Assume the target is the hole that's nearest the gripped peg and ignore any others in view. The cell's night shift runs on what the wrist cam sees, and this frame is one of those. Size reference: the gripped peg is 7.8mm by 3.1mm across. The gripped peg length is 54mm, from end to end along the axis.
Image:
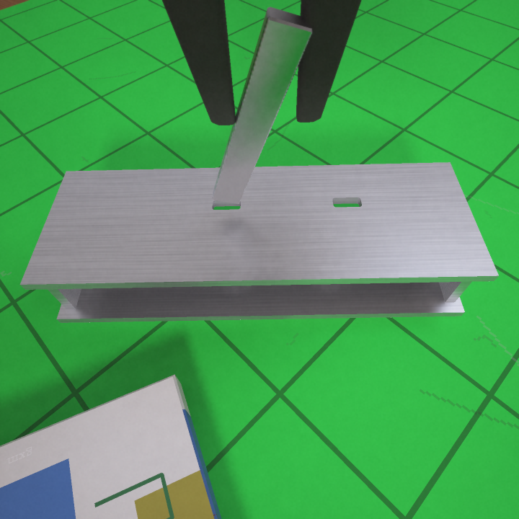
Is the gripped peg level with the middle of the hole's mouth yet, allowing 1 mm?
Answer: no
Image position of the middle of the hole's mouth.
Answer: [226, 204]
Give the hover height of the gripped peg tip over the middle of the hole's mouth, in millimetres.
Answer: 5.7
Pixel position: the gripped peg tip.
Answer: [225, 198]
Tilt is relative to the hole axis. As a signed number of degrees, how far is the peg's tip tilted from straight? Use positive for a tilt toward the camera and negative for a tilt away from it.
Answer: -13°
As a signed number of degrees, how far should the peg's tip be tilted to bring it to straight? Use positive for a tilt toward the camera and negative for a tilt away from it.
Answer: +13°
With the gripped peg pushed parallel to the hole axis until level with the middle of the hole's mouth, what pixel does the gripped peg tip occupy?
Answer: [227, 211]
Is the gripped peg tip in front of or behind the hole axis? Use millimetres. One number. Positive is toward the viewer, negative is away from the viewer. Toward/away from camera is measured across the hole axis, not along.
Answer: 2.7
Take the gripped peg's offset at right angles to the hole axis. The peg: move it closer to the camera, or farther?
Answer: Farther
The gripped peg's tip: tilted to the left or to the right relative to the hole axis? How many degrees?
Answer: 15° left
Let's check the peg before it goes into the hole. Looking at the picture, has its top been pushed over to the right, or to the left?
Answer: Right
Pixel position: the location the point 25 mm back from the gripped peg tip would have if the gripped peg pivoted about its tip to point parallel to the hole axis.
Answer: [215, 122]
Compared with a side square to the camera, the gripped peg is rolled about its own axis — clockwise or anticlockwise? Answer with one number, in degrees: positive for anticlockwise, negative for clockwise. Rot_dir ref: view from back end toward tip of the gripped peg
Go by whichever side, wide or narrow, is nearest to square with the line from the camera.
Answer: 14
